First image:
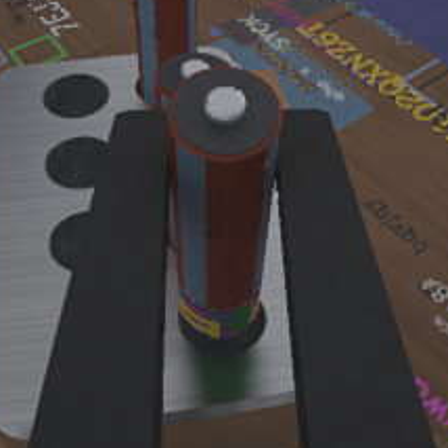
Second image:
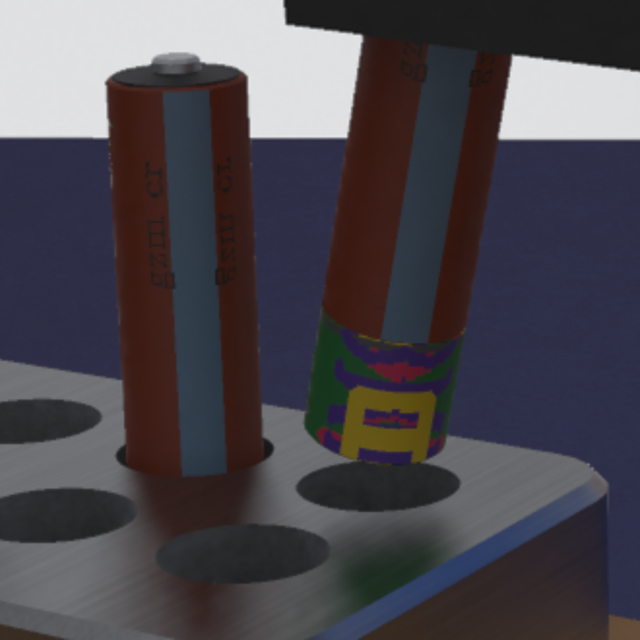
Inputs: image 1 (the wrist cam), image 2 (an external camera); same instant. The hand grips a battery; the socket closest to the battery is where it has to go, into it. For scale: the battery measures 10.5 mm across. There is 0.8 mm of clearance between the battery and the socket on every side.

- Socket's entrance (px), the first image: (222, 318)
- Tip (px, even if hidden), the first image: (219, 302)
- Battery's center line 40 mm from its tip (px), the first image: (223, 134)
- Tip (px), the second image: (374, 435)
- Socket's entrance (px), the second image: (378, 484)
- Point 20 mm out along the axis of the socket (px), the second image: (370, 219)
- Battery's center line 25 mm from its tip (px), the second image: (426, 114)
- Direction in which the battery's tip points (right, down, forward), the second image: [-0.16, 0.90, 0.41]
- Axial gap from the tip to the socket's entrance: 4 mm
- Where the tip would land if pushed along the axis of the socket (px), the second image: (375, 486)
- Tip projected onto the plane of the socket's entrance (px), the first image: (219, 318)

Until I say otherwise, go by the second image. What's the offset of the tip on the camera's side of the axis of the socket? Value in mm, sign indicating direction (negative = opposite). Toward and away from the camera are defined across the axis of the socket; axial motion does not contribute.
0

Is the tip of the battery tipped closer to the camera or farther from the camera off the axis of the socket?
Farther

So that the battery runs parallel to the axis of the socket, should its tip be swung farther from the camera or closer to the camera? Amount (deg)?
Closer, 8 degrees
